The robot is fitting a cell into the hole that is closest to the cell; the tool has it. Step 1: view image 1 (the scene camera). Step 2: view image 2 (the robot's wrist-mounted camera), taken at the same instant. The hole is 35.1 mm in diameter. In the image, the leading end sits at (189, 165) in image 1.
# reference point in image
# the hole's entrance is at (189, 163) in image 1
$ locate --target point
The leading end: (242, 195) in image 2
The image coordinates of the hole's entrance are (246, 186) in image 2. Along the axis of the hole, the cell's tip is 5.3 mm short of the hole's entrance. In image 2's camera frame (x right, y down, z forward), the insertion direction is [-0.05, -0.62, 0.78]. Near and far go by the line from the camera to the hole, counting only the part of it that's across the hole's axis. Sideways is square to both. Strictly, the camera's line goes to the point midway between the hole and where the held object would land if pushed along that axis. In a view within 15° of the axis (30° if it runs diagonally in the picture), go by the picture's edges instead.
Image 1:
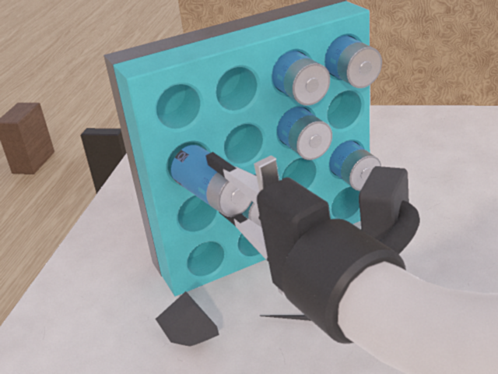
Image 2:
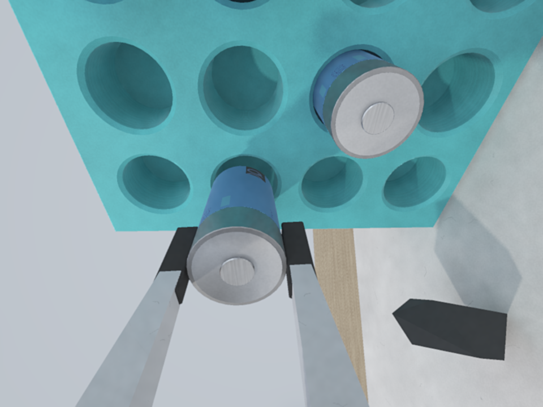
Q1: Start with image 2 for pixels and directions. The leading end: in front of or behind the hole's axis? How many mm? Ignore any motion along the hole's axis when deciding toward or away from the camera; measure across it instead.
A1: Behind, 2.4 mm
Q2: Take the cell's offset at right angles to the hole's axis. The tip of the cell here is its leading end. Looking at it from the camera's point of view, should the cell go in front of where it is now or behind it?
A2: front
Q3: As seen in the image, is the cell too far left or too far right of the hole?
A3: Too far left
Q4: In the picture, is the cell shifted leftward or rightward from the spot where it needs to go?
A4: It's shifted leftward.
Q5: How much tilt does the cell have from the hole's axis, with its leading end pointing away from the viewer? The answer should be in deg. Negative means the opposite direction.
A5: 12
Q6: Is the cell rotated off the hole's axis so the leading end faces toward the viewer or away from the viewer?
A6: Away
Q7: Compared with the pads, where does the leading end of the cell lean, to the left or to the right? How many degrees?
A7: Left, 2°
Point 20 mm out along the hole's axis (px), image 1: (199, 174)
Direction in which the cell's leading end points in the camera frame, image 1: [-0.62, -0.38, 0.69]
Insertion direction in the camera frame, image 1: [-0.45, -0.44, 0.78]
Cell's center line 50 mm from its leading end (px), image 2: (238, 250)
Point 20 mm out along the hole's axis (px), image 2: (245, 208)
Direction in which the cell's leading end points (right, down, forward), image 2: [-0.07, -0.45, 0.89]
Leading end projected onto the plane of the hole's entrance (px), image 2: (242, 189)
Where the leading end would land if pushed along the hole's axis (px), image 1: (186, 162)
